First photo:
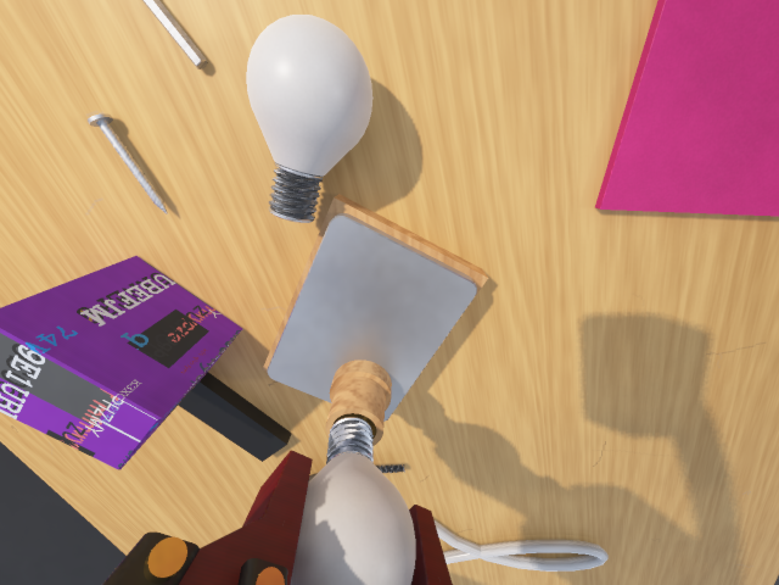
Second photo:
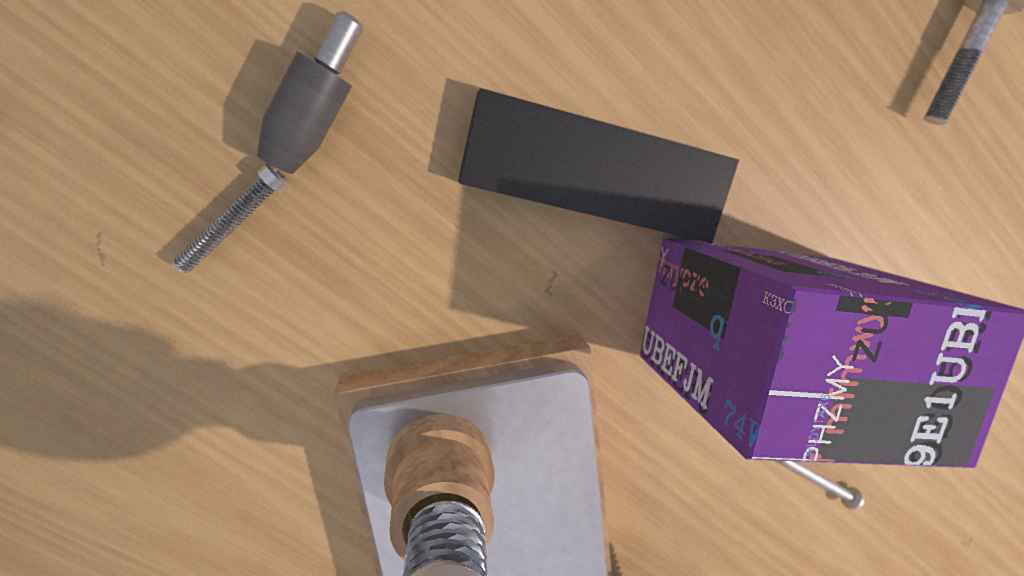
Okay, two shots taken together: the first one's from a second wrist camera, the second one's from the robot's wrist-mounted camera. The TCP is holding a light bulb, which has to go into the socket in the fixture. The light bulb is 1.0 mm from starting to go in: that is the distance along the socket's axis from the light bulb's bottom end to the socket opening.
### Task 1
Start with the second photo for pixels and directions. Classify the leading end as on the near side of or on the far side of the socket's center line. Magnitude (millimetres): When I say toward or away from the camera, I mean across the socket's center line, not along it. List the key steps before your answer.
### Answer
The second photo: leading end at [447, 528], socket at [442, 527]
The first photo: leading end at [351, 432], socket at [354, 429]
Let g be the gap along the axis, d the offset away from the second photo's camera, and s the offset to the right in the second photo
s ≈ 0.8 mm
In the second photo it looks 0.2 mm out along the axis: 0.62 g + 0.79 d = 0.2
In the first photo it looks 0.9 mm out along the axis: 0.76 g - 0.59 d - 0.26 s = 0.9
Solving: g = 1.0 mm, d = -0.6 mm
=> 0.6 mm to the near side
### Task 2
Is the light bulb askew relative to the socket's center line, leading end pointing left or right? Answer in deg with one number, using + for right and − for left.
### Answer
+4
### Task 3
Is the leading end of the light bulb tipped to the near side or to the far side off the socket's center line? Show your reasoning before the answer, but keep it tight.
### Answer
If it were straight, the light bulb would be seen about 38° from end-on
It's seen about 45° from end-on
Its back end leans 45 - 38 = 7° to the far side, so its leading end points to the near side
=> Near side
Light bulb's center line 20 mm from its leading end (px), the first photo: [348, 492]
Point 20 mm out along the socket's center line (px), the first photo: [343, 491]
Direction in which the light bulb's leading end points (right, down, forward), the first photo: [-0.09, -0.36, 0.93]
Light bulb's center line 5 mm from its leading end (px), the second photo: [446, 551]
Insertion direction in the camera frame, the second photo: [-0.16, -0.25, 0.96]
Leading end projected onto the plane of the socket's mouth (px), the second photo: [446, 524]
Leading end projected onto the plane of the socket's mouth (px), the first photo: [351, 429]
